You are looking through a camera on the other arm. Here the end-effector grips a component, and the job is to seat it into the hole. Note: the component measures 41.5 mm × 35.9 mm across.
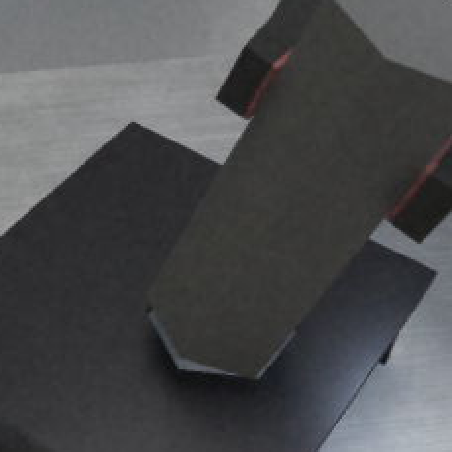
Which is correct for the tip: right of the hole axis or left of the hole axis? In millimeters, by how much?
Left, 1.5 mm
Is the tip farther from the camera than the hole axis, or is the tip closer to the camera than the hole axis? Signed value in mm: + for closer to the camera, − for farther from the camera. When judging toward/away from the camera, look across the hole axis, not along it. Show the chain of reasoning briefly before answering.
Tip at (216, 315), hole at (221, 318)
Gap along the axis ≈ 8.8 mm
Pushed straight in, it lands at (213, 335)
Its miss has a component of 17.8 px closer to the camera
Scale that way ≈ 2.85 px/mm
Offset = 17.8 / 2.85 = 6.2 mm
So: 6.2
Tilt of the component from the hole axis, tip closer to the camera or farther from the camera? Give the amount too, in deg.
Closer, 5°
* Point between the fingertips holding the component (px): (331, 144)
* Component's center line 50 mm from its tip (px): (304, 190)
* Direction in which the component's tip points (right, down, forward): [-0.31, 0.67, 0.67]
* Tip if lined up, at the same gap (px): (225, 299)
